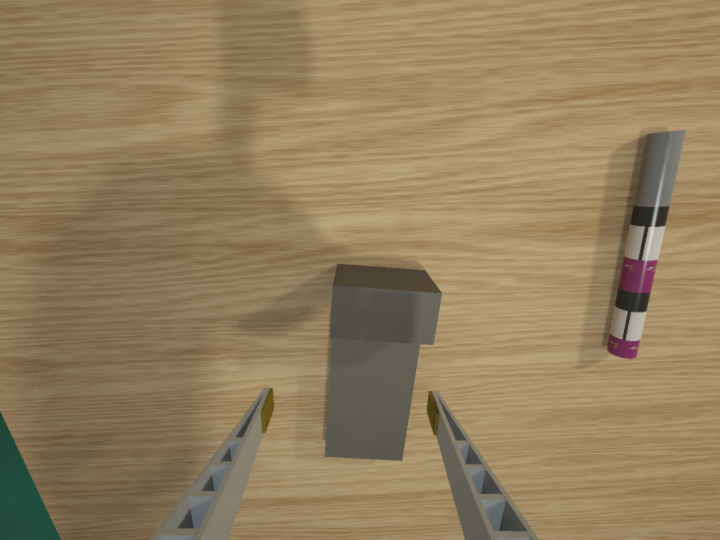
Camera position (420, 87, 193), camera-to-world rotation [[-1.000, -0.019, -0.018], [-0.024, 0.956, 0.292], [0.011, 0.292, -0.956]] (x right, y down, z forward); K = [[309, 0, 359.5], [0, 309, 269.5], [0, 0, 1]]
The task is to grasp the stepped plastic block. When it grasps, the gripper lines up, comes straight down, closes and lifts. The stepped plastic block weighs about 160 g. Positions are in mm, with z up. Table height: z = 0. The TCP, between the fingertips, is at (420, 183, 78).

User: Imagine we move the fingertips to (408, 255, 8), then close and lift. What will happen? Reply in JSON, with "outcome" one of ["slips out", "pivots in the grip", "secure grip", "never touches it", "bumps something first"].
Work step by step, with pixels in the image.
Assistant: Open fingertips: (320, 414) and (414, 415)
Their height above the table: 8 mm
Way in: clear.
The fingers overlap it by 8 mm from their tips.
Width at the pads: 57 mm
Once gripped, the pads press on it head-on.
Weight: about 160 g
Center of mass: (374, 354), 55 mm horizontally from the middle of where it's gripped
The pads can hold that.
Answer: {"outcome": "secure grip"}
